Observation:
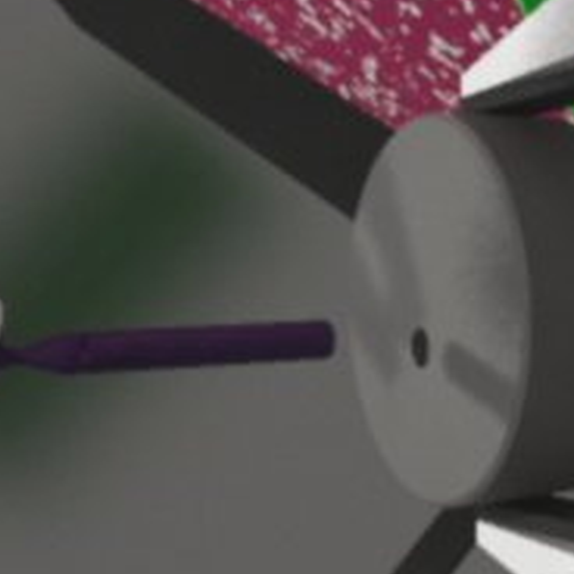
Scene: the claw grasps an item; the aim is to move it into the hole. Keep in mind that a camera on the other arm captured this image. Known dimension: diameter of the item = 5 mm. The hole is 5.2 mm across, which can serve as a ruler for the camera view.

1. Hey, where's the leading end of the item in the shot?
(329, 339)
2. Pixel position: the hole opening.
(420, 348)
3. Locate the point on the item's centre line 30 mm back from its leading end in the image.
(86, 352)
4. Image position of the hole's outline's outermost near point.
(429, 347)
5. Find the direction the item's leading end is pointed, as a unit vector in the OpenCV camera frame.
[0.87, 0.01, 0.50]
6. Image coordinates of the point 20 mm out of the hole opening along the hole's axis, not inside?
(273, 357)
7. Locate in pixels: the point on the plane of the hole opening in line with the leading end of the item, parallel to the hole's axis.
(414, 334)
